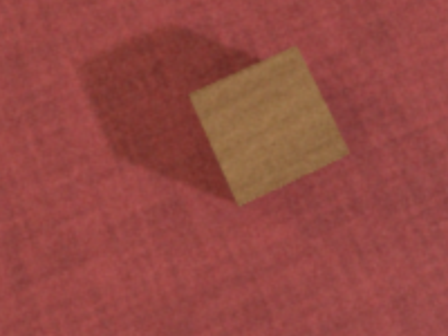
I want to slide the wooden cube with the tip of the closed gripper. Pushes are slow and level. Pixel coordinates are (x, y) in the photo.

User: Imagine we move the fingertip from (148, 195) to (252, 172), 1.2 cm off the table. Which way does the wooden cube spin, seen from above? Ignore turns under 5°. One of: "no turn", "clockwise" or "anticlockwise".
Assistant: anticlockwise
